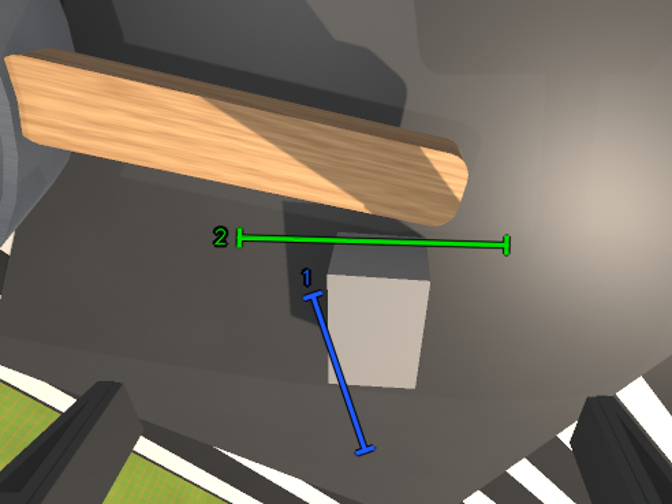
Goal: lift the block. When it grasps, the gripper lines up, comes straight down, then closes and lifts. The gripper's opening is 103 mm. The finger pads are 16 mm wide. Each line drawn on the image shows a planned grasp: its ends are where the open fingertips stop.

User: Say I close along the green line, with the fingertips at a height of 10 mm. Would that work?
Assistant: Yes
